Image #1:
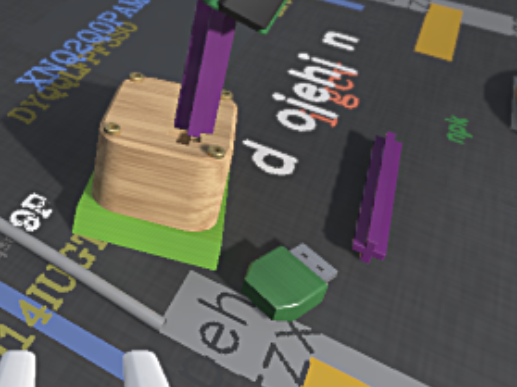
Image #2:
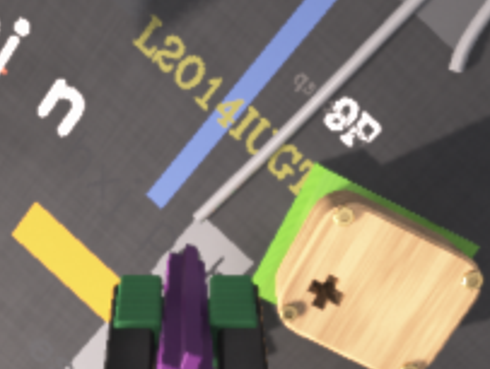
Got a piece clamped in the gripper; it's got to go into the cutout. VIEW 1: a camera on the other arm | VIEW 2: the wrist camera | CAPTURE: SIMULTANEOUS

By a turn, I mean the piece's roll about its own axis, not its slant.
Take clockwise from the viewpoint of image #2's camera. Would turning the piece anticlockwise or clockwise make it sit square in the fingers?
Anticlockwise
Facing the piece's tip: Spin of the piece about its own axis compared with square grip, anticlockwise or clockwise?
Anticlockwise
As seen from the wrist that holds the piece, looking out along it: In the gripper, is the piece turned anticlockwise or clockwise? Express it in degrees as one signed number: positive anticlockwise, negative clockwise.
-18
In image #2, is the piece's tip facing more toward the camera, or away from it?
Away
